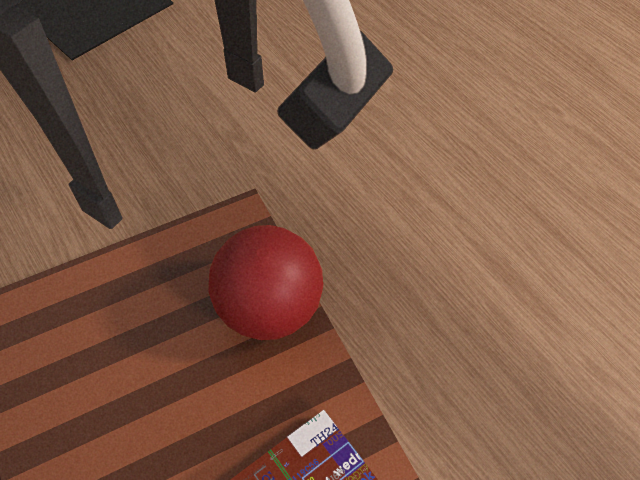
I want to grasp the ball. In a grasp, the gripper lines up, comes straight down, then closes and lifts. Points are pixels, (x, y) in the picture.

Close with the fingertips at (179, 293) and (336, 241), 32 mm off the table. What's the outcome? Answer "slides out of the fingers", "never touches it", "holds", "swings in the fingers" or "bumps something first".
holds
